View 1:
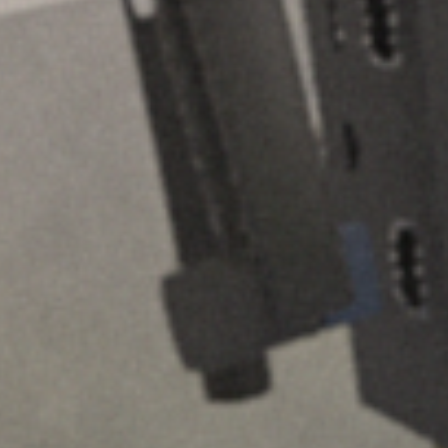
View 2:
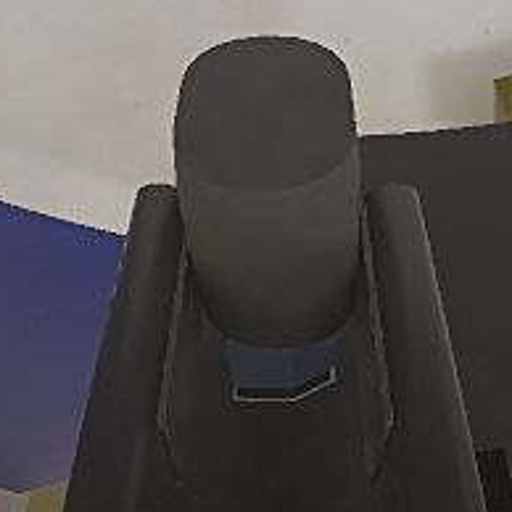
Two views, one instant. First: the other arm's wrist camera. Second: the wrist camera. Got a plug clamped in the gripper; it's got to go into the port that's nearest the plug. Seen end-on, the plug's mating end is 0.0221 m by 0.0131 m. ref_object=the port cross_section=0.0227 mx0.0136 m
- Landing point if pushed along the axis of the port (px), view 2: (284, 355)
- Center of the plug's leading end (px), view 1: (363, 266)
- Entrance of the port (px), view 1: (407, 268)

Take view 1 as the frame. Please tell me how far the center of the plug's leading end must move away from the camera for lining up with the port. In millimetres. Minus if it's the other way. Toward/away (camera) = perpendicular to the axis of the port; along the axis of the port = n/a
0.5
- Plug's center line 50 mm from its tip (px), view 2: (265, 113)
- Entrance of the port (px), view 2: (284, 339)
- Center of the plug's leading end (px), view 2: (284, 327)
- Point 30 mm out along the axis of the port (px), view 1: (300, 295)

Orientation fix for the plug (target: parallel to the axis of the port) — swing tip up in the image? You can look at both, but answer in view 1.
No
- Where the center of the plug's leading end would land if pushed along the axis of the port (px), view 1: (406, 256)
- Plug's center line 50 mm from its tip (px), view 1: (181, 324)

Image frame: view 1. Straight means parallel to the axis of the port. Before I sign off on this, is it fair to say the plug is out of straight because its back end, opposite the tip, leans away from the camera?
No

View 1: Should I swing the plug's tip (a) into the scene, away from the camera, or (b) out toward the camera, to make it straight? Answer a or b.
b
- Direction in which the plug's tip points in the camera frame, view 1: [0.91, -0.33, 0.25]
